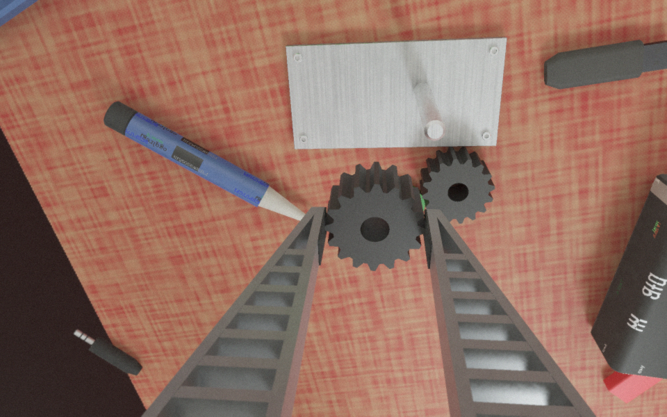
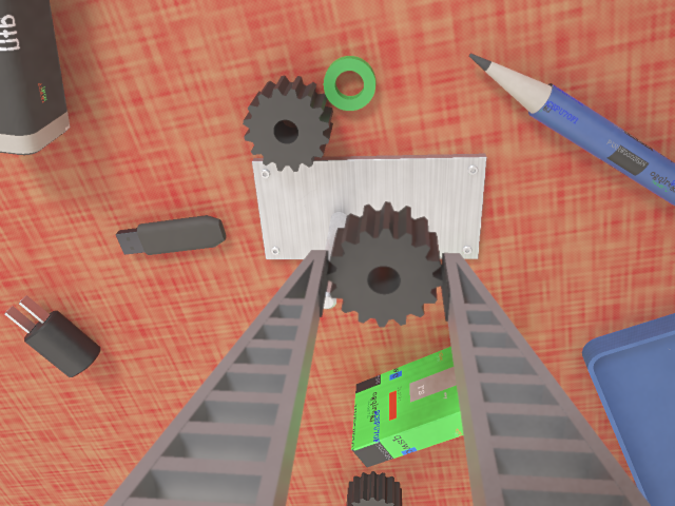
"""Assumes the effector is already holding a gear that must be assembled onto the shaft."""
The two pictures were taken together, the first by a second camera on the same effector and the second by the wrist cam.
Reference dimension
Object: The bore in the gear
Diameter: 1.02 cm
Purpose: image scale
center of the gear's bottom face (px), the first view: (374, 204)
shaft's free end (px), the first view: (435, 131)
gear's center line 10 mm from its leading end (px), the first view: (374, 216)
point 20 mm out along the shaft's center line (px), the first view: (441, 149)
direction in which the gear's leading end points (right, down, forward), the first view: [0.06, -0.48, 0.87]
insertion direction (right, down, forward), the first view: [0.08, -0.44, 0.89]
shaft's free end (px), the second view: (325, 302)
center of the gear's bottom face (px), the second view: (385, 250)
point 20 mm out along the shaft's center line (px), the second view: (319, 337)
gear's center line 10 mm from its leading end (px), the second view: (384, 265)
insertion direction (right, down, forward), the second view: [0.08, -0.53, 0.85]
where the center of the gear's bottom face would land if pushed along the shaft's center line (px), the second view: (385, 240)
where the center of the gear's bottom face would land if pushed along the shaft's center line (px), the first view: (374, 197)

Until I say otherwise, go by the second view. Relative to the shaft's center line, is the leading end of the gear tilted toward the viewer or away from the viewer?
away

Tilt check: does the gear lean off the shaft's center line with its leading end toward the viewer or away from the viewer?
away

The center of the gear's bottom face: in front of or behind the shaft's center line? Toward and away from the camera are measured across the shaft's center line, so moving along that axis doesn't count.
in front

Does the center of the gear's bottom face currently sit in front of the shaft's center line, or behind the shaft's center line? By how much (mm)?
29.0 mm in front
